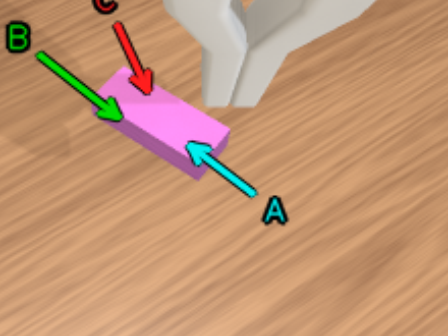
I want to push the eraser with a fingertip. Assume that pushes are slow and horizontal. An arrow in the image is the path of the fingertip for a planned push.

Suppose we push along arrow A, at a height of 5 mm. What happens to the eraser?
It slides along with almost no turn.
